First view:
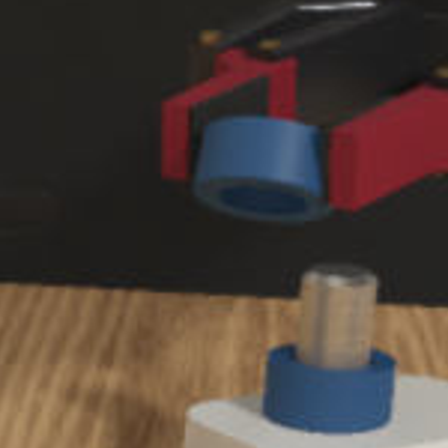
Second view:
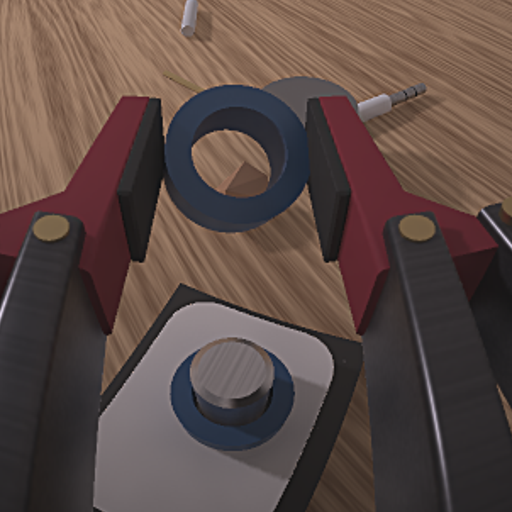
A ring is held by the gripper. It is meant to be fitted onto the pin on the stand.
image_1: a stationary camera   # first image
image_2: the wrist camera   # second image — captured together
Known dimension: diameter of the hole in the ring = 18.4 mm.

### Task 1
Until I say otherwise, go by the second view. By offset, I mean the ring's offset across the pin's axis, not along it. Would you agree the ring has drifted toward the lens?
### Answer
No
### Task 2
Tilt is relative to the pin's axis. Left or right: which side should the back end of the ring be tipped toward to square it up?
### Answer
Left
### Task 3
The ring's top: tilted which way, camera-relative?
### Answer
Toward the camera.
